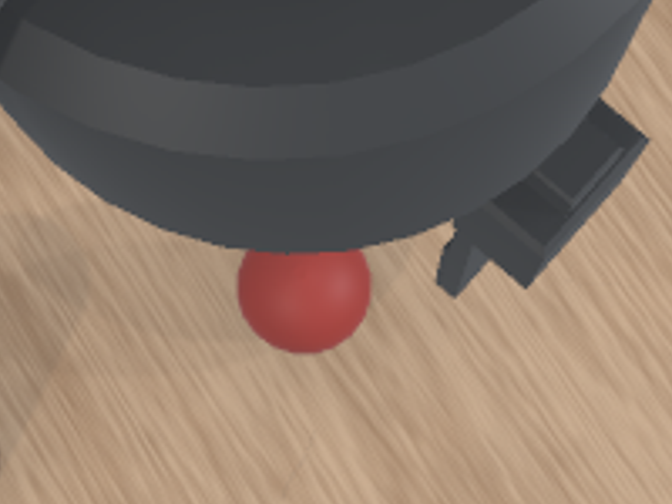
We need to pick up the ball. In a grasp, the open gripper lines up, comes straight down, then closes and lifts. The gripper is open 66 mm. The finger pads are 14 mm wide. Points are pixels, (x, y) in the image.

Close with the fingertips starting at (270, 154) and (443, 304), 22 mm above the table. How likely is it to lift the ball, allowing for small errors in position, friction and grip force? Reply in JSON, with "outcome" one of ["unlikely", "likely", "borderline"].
{"outcome": "unlikely"}
